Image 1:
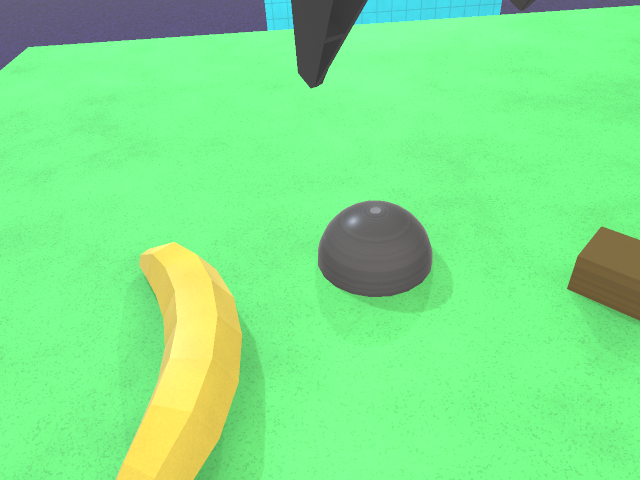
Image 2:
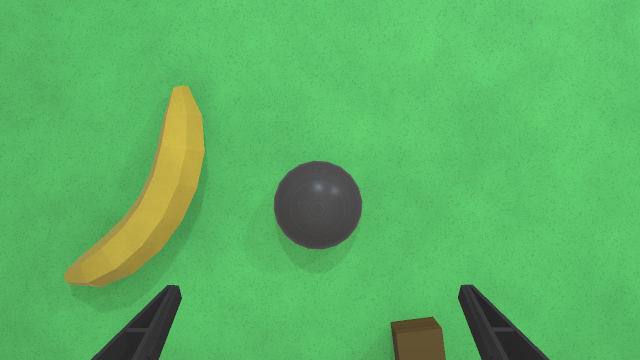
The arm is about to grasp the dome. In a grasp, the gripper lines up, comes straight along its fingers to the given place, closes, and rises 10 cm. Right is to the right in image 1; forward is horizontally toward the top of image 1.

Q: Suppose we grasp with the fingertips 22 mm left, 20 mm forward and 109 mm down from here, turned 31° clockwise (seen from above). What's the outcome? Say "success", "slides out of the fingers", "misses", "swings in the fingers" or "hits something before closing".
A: success
